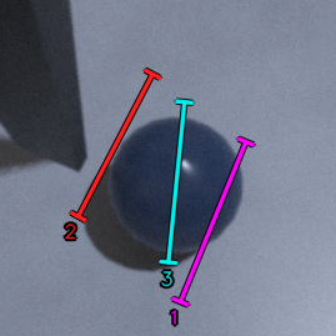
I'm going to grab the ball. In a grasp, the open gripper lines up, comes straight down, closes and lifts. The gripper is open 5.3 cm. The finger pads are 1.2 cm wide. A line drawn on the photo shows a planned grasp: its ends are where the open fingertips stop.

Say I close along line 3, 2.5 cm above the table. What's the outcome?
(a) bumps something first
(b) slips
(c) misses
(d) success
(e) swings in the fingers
d
